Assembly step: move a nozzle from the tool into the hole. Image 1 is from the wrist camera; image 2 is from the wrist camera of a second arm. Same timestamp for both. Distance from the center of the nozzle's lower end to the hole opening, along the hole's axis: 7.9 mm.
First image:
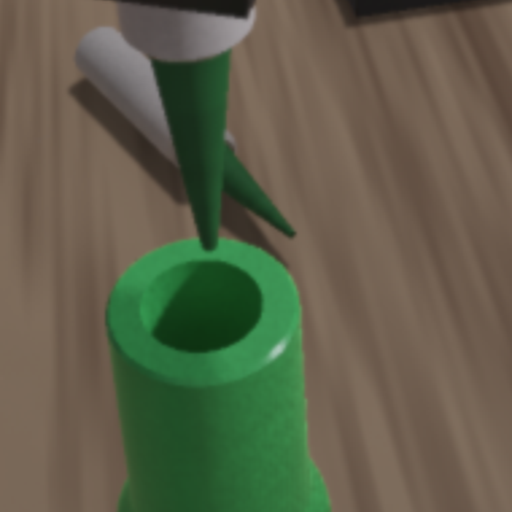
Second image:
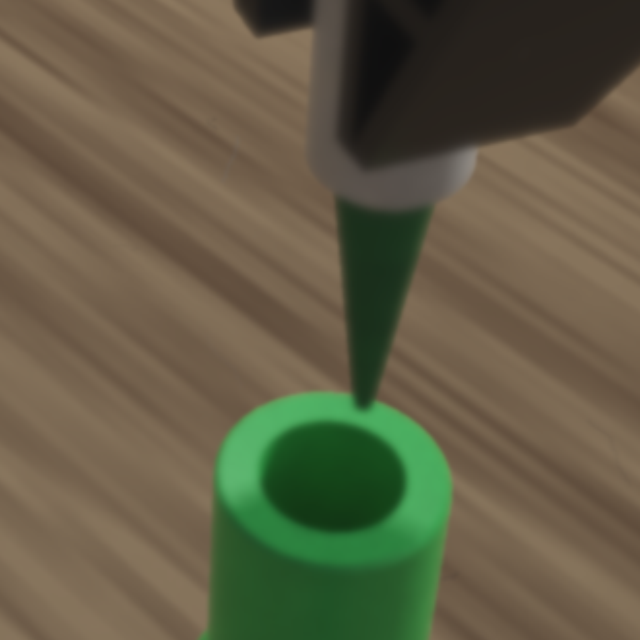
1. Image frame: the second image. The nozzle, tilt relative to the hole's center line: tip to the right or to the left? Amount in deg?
0°
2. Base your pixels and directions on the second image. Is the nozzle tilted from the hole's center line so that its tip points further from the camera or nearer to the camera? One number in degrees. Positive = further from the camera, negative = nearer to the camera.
0
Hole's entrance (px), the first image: (201, 304)
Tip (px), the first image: (209, 246)
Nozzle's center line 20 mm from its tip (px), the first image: (190, 56)
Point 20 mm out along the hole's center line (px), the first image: (183, 127)
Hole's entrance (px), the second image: (332, 475)
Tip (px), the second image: (363, 404)
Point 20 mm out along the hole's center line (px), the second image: (351, 282)
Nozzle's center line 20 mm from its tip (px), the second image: (384, 196)
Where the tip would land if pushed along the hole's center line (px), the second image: (355, 476)
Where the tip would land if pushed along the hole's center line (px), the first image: (216, 313)
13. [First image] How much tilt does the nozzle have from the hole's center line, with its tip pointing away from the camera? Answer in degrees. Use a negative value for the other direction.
0
